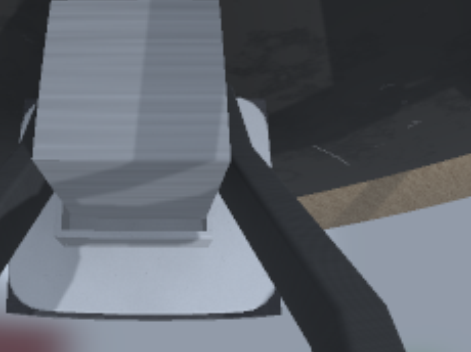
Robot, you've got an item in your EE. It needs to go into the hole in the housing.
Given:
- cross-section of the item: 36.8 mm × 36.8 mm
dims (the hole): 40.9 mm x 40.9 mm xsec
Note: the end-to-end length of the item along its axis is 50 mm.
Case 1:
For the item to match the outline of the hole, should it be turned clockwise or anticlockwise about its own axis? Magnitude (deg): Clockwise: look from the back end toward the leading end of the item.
0°
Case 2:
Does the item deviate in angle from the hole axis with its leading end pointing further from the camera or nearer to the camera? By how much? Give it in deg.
0°
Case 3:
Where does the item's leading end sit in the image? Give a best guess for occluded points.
[140, 156]
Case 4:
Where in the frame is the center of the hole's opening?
[134, 162]
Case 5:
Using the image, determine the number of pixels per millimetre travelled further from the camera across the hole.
3.2
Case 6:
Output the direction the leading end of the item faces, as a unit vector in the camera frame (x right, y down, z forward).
[0.00, 0.46, 0.89]
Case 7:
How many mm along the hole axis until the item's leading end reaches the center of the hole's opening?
1.9 mm
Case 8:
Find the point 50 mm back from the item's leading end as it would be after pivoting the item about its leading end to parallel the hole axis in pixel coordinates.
[133, 73]
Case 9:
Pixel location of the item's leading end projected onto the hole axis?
[134, 160]
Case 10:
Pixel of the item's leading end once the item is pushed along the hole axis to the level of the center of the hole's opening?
[140, 158]
